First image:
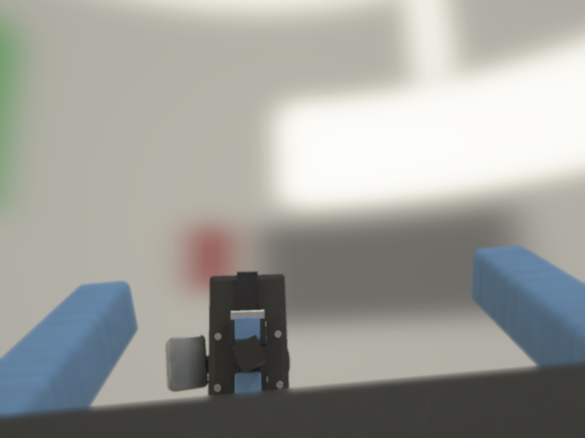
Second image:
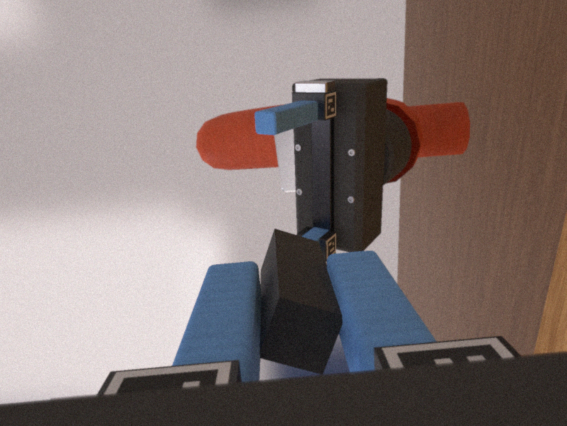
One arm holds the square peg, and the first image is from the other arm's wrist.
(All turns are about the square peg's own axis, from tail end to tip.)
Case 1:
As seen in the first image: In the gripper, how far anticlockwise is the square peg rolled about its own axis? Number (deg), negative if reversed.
22.9
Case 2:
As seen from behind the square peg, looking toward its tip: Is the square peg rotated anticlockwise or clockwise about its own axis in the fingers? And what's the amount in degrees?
clockwise, 22.9°
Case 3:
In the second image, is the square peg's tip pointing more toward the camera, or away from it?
away
